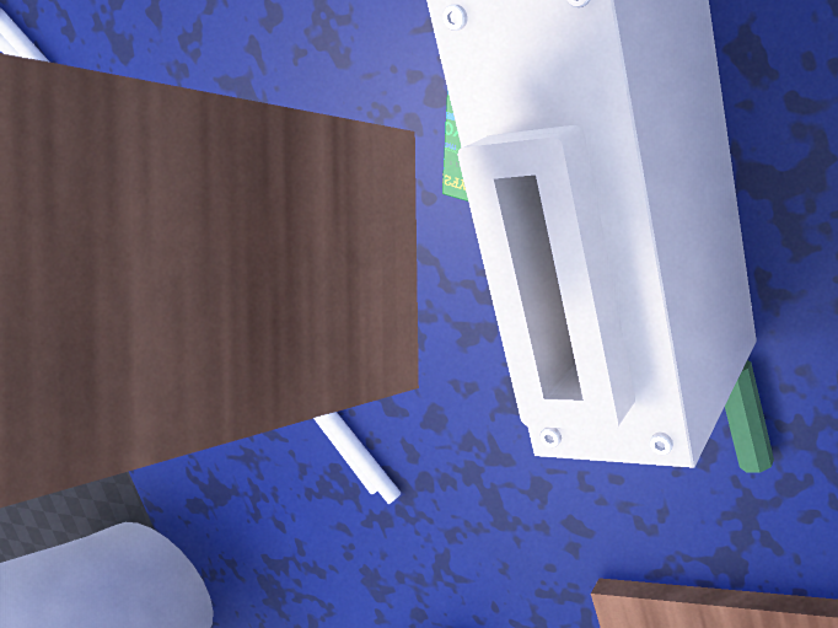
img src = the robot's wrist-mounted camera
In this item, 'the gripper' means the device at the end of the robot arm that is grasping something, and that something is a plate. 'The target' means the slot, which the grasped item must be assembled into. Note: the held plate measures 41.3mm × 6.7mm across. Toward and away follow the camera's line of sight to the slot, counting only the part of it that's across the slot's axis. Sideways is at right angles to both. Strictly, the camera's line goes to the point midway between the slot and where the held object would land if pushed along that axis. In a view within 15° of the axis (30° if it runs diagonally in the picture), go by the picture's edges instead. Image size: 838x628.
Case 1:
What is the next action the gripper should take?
Swing the plate's back end 16° down in the image and 11° away from the camera, pivoting on its tip. Roll it 2° counterclockwise, as seen from its back end. Move the plate 18.6 mm down in the image and 6.1 mm toward the camera. Then slide it straight in.
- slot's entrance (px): [539, 293]
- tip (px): [400, 259]
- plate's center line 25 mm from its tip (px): [286, 265]
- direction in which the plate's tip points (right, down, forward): [0.41, -0.01, 0.91]
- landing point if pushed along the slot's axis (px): [455, 226]
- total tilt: 19°
